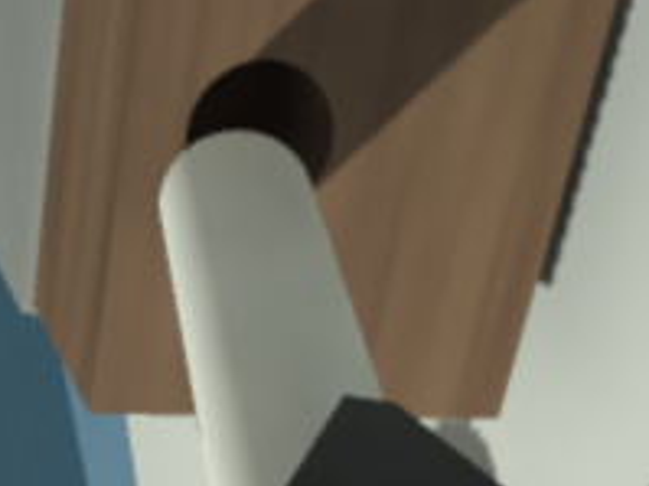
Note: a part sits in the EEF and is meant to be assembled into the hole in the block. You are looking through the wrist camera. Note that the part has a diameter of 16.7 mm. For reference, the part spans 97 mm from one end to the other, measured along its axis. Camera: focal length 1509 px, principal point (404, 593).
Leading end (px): (236, 203)
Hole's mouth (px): (261, 138)
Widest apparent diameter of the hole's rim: 159 px
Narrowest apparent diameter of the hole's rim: 144 px
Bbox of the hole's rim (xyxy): [185, 59, 333, 214]
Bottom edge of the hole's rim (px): (265, 213)
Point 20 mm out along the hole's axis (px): (324, 203)
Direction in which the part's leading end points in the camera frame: [-0.20, -0.67, 0.72]
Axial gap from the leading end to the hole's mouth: 5.7 mm
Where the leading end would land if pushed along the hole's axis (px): (220, 184)
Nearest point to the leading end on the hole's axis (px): (277, 156)
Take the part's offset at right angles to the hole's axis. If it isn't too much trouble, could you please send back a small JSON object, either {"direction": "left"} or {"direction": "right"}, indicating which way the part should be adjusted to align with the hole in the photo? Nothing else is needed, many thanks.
{"direction": "right"}
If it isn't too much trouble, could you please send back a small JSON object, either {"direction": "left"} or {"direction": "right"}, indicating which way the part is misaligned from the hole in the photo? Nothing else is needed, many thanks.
{"direction": "left"}
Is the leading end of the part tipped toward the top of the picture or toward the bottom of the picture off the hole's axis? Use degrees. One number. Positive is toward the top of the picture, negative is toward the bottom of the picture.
+6
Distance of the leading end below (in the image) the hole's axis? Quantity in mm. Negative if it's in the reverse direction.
+4.5
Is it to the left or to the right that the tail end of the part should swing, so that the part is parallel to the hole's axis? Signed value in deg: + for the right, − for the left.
+11
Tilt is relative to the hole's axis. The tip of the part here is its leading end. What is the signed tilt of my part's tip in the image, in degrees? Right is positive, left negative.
11°
